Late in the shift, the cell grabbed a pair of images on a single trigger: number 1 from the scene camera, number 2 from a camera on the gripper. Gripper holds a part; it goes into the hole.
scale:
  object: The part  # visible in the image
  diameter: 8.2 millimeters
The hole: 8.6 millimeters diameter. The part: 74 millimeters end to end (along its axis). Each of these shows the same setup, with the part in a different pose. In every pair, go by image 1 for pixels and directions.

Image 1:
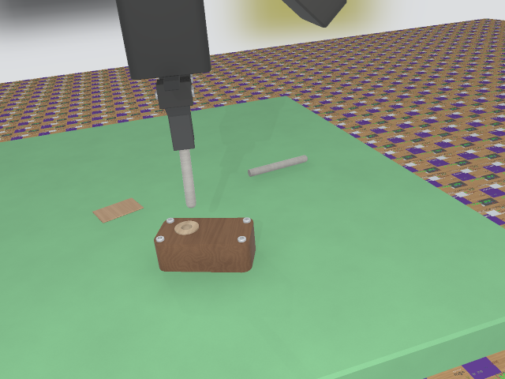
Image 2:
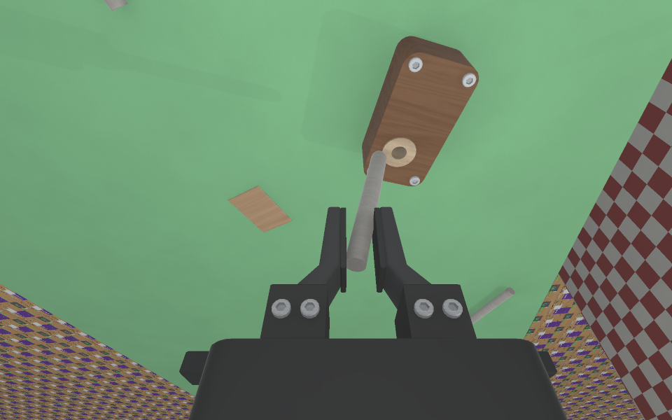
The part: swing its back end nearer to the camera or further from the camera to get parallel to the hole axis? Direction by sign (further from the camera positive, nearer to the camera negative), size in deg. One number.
-12
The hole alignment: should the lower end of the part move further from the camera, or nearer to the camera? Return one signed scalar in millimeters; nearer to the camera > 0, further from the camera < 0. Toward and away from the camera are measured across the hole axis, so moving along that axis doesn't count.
12
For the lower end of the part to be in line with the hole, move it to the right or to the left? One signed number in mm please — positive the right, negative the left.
-6
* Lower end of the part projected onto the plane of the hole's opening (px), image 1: x=193, y=218

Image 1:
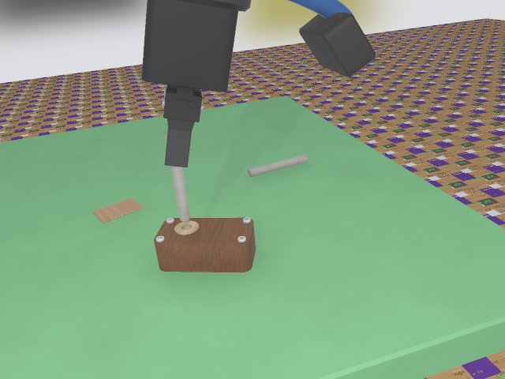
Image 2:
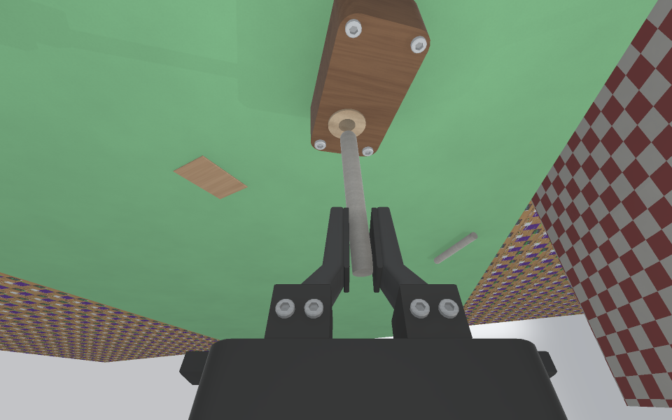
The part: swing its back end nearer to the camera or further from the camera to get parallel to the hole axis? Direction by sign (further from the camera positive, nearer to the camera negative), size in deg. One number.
0
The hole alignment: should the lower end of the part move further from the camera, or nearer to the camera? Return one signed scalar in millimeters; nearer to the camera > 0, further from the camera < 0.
0
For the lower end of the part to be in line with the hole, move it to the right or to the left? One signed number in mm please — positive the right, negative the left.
0
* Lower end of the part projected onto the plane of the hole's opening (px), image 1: x=186, y=227

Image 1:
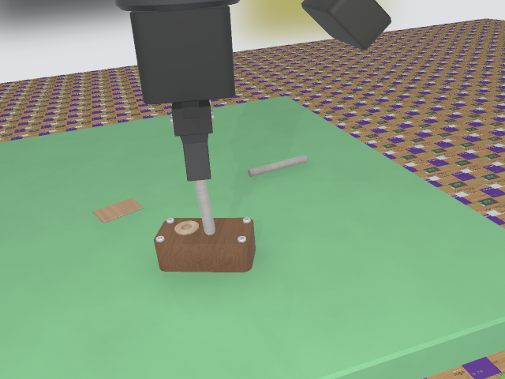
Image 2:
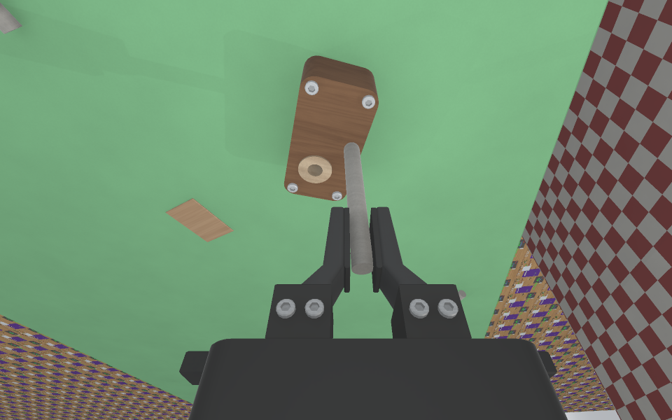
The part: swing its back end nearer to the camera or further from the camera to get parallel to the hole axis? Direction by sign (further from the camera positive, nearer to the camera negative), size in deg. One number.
1
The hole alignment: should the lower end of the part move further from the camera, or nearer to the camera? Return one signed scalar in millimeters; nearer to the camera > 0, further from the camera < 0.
-21
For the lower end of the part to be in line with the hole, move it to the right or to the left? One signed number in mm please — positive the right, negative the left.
-17
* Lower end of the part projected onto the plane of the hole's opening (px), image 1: x=211, y=237

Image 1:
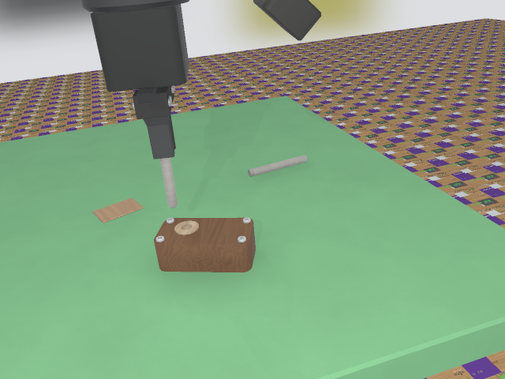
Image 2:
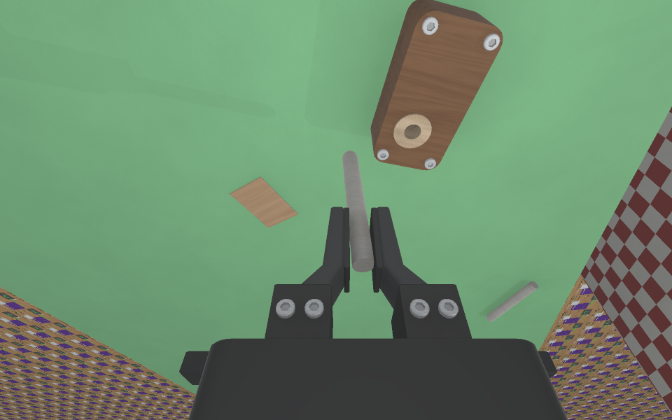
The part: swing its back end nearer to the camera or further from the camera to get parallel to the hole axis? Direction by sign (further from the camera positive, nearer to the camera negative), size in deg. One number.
3
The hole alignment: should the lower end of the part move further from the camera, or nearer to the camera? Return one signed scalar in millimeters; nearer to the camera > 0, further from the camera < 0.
33
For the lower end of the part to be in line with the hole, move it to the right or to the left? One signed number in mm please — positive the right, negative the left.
8
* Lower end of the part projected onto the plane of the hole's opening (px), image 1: x=173, y=209

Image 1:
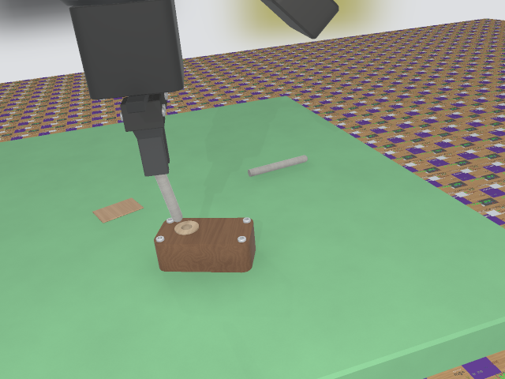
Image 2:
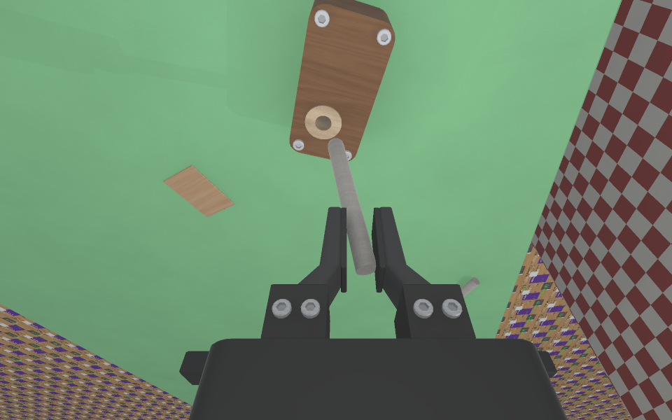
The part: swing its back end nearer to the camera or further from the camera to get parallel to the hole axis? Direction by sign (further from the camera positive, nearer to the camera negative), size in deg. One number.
10
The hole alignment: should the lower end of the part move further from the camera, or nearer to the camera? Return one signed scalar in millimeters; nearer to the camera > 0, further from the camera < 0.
-6
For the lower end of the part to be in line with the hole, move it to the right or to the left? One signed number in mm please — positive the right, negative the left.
5
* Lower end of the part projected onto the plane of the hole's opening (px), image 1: x=180, y=231

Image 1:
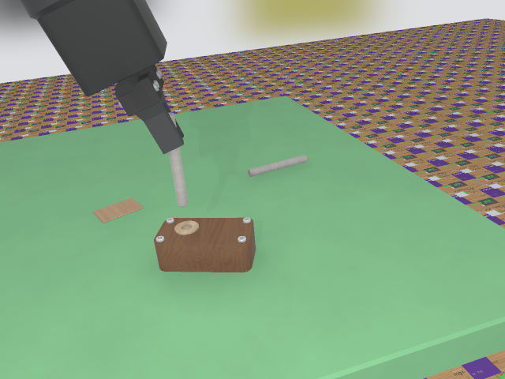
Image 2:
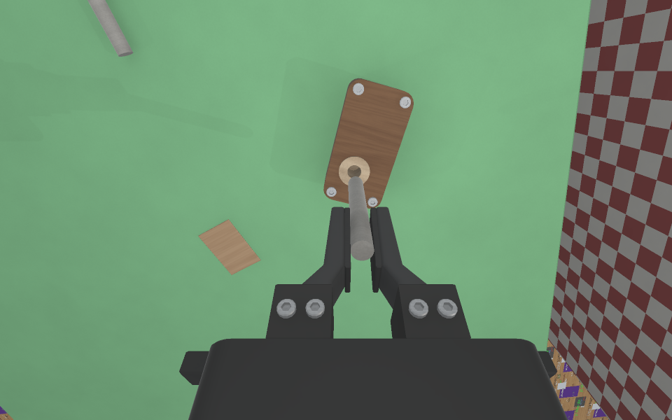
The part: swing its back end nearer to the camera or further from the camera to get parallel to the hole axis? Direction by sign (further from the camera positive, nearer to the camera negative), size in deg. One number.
0
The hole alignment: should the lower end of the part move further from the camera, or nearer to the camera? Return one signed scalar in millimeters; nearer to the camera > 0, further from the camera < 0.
0
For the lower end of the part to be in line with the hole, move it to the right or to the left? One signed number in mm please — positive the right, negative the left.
0
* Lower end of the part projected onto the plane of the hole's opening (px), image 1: x=186, y=227
